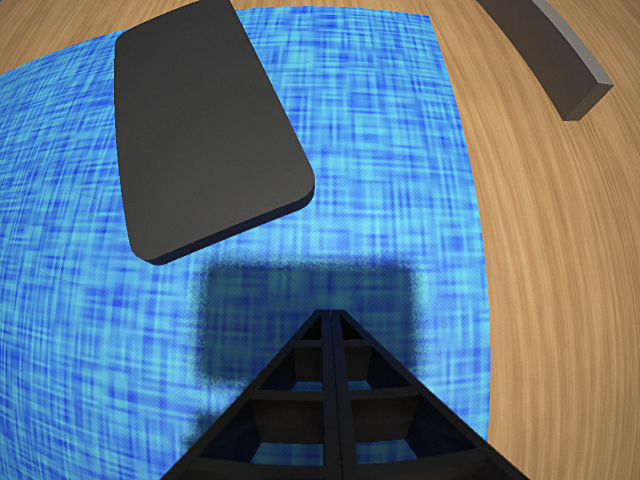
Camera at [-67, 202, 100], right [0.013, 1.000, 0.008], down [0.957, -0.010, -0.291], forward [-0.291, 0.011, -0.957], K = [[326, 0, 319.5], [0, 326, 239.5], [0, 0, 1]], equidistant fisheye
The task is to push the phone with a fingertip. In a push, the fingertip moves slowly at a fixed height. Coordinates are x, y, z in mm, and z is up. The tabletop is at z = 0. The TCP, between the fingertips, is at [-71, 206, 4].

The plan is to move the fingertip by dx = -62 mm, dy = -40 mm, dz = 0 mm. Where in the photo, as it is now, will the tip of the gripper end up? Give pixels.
[214, 141]

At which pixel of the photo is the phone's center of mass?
[186, 90]

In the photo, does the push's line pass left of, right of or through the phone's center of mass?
Through it

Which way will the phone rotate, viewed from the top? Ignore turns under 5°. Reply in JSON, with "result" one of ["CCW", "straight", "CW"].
{"result": "straight"}
